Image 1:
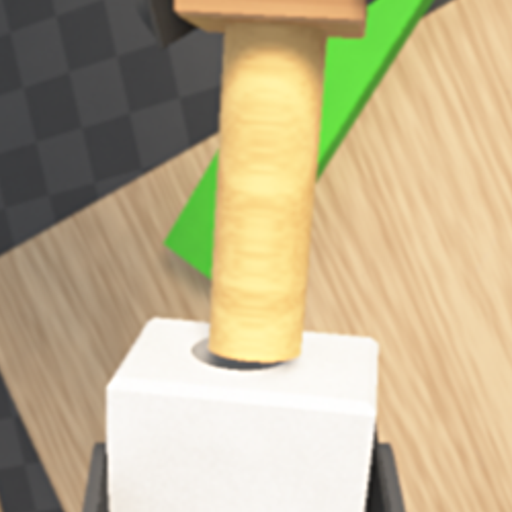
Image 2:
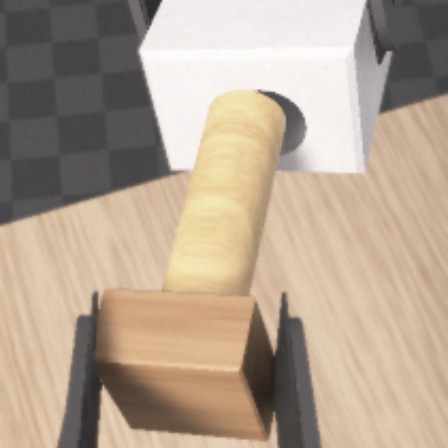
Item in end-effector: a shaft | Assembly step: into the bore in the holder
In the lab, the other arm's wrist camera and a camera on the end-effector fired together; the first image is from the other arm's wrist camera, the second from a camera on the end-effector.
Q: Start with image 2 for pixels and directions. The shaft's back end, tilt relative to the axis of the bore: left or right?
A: Right
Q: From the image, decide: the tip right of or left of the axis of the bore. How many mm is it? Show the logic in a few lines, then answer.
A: Tip at (247, 117), bore at (265, 124)
Gap along the axis ≈ 1.7 mm
Pushed straight in, it lands at (249, 111)
Its miss has a component of 19.6 px left
Scale that way ≈ 5.37 px/mm
Offset = 19.6 / 5.37 = 3.6 mm
Final answer: Left, 3.6 mm
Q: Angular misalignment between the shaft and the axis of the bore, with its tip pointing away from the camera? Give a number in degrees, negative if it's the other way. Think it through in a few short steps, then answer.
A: If it were straight, the shaft would be seen about 41° from end-on
It's seen about 50° from end-on
Its back end leans 50 - 41 = 9° away from the camera, so its tip points towards the camera
Final answer: -9
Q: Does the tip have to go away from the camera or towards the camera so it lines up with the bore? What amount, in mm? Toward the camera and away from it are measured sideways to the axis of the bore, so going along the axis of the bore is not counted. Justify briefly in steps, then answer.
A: Image 2: tip at (247, 117), bore at (265, 124)
Image 1: tip at (254, 350), bore at (239, 352)
Let g be the gap along the axis, d the offset away from image 2's camera, and s the offset to the right in image 2
s ≈ -3.6 mm
In image 2 it looks -0.1 mm out along the axis: 0.66 g + 0.76 d + 0.01 s = -0.1
In image 1 it looks 0.4 mm out along the axis: 0.93 g + 0.33 d + 0.18 s = 0.4
Solving: g = 1.7 mm, d = -1.5 mm
Final answer: Away, 1.5 mm
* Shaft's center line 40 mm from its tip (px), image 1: (273, 75)
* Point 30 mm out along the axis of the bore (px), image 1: (249, 159)
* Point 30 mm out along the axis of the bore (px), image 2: (229, 236)
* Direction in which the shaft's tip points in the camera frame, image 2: [0.20, -0.86, 0.47]
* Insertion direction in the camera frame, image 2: [0.25, -0.76, 0.60]
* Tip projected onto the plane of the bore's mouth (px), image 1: (254, 360)
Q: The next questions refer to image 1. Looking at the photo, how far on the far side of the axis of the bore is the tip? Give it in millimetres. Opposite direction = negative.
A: -3.2
